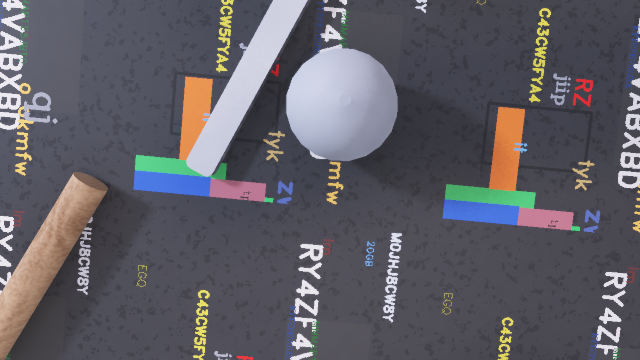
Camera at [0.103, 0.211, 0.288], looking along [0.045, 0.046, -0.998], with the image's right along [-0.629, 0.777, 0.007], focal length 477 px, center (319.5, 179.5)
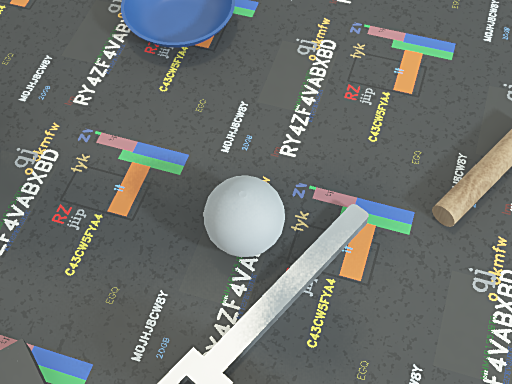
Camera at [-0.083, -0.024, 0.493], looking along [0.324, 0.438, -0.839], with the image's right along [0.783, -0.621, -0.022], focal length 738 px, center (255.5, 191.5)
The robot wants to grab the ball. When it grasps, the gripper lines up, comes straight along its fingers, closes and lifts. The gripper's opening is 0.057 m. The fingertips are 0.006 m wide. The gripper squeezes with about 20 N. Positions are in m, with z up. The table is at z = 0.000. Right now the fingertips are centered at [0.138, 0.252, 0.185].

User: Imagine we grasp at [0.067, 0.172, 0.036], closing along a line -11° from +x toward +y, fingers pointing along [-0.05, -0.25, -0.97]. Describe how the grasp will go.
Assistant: The fingers miss it, and close on air.
